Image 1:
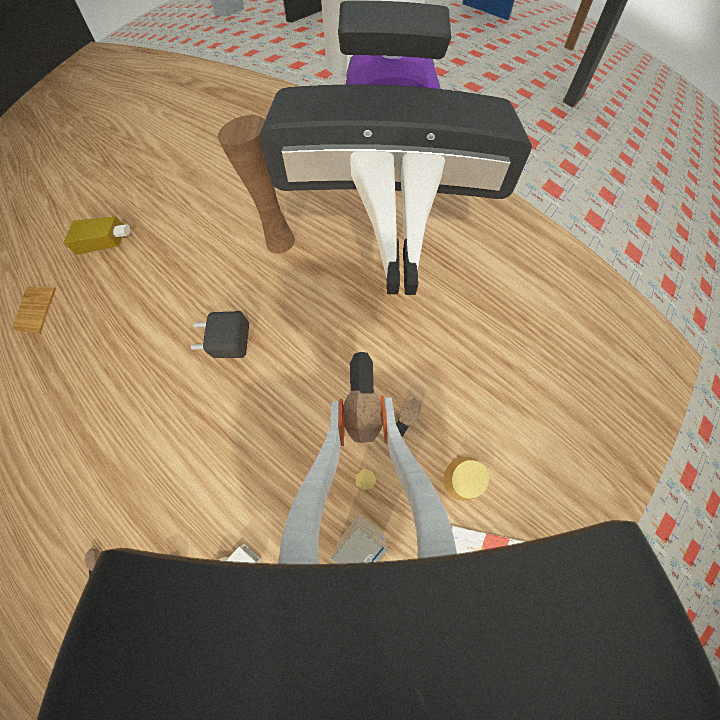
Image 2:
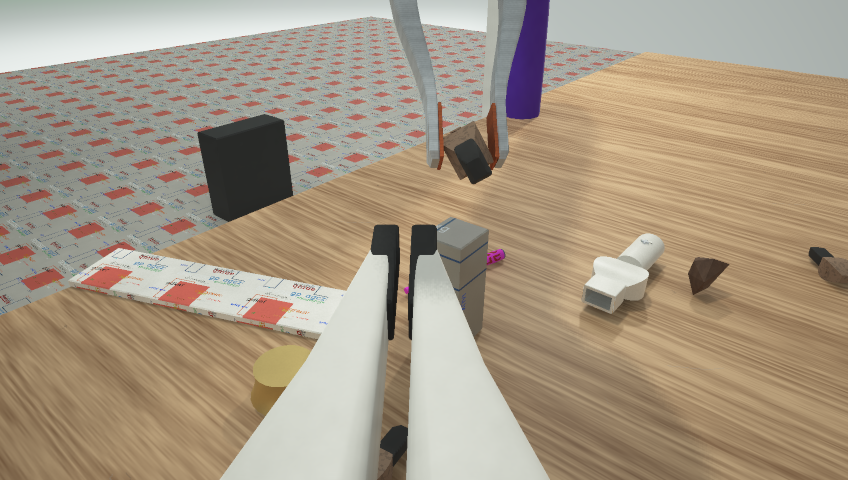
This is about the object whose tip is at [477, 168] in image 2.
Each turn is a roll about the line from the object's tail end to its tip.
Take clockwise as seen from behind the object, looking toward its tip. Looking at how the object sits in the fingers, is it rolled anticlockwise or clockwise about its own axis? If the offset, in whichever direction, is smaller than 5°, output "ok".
Clockwise
